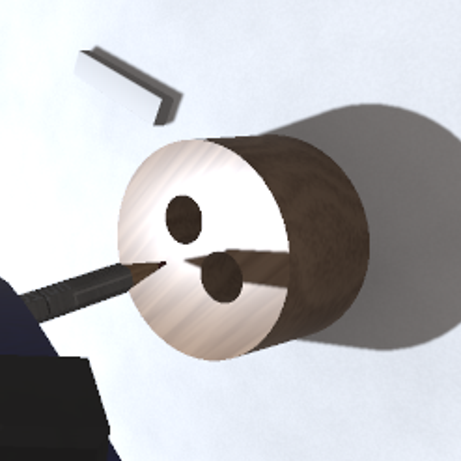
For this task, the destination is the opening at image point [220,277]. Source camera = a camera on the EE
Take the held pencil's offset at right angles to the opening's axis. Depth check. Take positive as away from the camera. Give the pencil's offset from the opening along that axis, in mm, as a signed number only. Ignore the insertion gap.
+13.4

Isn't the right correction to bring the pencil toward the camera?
Yes

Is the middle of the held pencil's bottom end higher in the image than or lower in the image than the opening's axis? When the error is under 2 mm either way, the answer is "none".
Higher

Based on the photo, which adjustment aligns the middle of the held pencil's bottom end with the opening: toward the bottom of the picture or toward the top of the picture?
Down

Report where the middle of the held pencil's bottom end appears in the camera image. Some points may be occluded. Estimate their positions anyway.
[165, 262]

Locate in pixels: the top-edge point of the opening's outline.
[214, 251]

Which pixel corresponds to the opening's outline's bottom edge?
[227, 303]

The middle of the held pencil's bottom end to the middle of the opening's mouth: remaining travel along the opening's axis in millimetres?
3.7 mm

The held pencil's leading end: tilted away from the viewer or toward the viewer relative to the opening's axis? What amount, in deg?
1° away

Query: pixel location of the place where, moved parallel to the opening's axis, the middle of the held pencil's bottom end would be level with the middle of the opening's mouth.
[175, 261]

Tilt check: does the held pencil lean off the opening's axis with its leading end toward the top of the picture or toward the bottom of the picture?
Up

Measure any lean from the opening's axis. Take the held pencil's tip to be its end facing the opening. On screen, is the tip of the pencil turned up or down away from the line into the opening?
up
